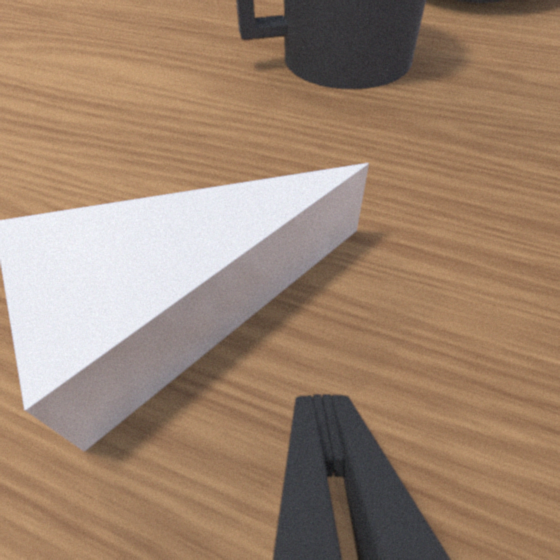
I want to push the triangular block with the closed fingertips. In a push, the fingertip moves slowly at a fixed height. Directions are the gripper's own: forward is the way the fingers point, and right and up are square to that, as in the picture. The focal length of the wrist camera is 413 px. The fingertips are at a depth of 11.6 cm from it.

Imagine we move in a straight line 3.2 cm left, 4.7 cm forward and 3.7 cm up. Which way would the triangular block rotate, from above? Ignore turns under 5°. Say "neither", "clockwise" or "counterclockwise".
counterclockwise

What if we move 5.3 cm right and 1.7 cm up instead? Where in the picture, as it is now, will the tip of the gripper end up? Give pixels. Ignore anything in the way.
[516, 342]

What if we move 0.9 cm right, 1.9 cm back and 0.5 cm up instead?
[366, 424]
